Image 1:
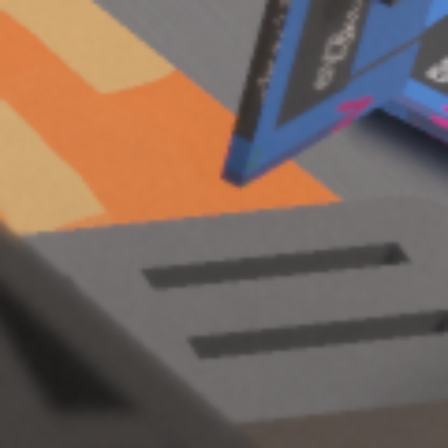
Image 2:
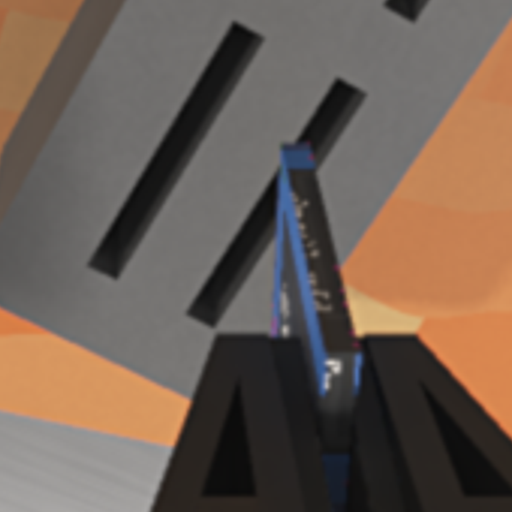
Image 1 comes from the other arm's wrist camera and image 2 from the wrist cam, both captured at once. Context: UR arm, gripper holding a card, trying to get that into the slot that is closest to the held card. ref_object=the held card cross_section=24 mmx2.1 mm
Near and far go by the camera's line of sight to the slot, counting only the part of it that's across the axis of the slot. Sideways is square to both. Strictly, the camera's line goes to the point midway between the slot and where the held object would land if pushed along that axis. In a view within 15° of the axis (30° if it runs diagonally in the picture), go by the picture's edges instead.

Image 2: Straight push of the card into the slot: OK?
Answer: No. Twist the card 29° clockwise, as seen from its tail end. Then push it straight in.
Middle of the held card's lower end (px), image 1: (314, 134)
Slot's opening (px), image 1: (276, 265)
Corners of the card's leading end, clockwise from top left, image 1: (219, 179), (384, 81), (405, 91), (240, 191)
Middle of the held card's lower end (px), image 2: (286, 287)
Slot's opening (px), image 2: (273, 207)
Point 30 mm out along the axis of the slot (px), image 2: (298, 386)
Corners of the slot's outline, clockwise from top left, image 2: (336, 76), (368, 93), (214, 329), (184, 314)
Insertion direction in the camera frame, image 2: [0.02, -0.50, 0.86]
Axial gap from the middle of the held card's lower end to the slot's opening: 14.8 mm
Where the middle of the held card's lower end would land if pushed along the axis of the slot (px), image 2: (275, 207)
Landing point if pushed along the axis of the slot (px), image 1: (274, 265)
